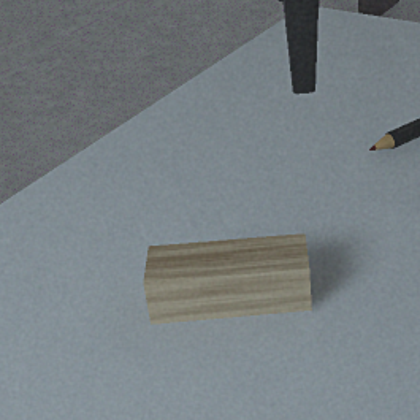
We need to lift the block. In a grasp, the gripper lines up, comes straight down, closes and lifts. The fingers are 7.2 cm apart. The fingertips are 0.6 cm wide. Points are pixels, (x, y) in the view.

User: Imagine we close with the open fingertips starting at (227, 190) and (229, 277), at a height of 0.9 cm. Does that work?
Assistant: No
